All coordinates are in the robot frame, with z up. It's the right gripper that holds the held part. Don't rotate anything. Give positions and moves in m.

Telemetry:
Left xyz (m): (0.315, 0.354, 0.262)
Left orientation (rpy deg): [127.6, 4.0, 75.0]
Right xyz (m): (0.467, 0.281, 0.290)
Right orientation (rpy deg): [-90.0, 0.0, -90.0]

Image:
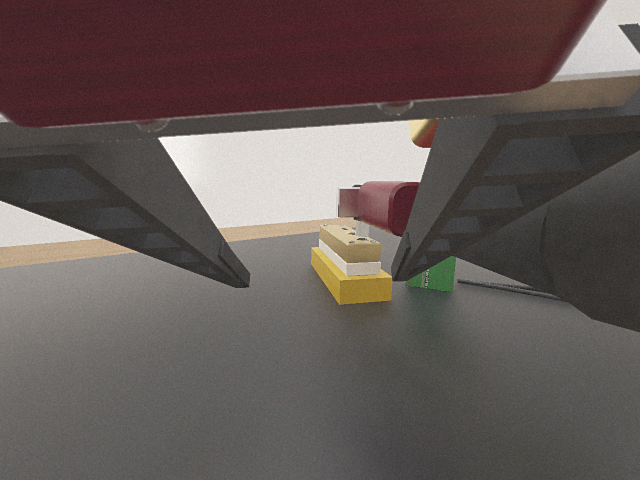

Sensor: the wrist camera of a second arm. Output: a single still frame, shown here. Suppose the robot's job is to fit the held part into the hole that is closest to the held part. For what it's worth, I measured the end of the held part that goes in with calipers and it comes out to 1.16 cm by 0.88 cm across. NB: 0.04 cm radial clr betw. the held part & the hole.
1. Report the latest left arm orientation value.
[127.6, 4.0, 75.0]
